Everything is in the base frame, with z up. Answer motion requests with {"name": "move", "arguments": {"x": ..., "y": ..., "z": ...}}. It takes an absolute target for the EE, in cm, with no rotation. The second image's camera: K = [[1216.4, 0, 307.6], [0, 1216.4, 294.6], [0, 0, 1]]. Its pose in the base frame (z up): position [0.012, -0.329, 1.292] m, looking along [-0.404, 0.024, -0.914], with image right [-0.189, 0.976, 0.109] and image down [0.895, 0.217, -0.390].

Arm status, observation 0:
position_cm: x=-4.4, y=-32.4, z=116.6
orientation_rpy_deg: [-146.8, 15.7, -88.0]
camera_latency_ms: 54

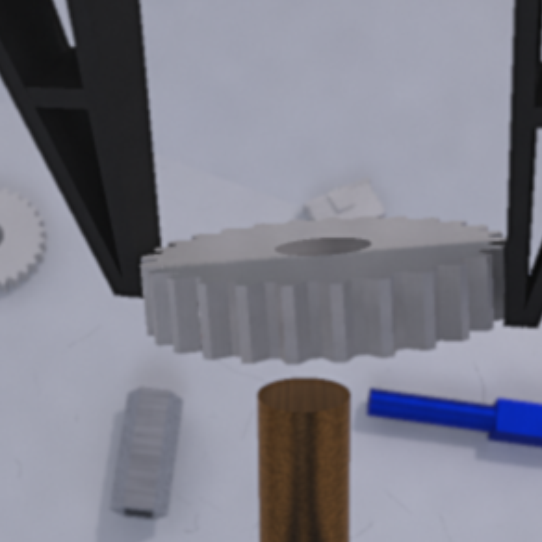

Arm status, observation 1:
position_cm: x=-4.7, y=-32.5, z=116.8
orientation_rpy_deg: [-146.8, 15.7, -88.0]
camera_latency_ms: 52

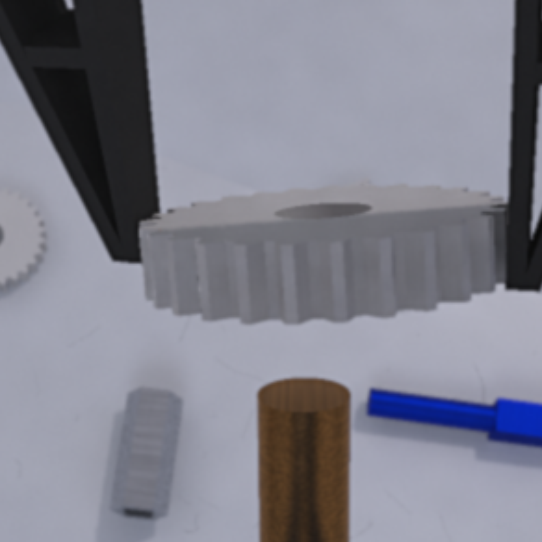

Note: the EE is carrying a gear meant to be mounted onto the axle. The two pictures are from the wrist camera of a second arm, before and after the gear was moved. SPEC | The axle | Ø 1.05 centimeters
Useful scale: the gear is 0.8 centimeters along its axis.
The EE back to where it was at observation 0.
{"name": "move", "arguments": {"x": -4.4, "y": -32.4, "z": 116.6}}
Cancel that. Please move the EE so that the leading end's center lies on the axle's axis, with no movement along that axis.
{"name": "move", "arguments": {"x": -4.3, "y": -32.7, "z": 117.1}}
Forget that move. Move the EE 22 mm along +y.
{"name": "move", "arguments": {"x": -4.7, "y": -30.3, "z": 116.8}}
